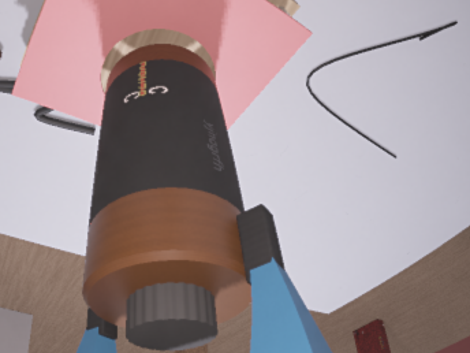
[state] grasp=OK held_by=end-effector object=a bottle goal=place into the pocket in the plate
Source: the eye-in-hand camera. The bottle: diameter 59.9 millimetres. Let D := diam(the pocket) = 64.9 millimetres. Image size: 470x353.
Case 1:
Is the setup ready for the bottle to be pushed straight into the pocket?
Yes. It's lined up and straight, so slide it straight in.
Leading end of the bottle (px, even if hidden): [161, 90]
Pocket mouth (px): [158, 80]
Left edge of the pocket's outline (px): [101, 83]
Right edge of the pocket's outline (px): [215, 78]
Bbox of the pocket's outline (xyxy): [100, 29, 215, 124]
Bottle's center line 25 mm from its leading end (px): [162, 117]
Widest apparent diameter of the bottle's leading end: 101 px
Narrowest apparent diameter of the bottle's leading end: 83 px
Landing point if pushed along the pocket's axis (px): [160, 82]
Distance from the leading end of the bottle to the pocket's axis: 2 mm
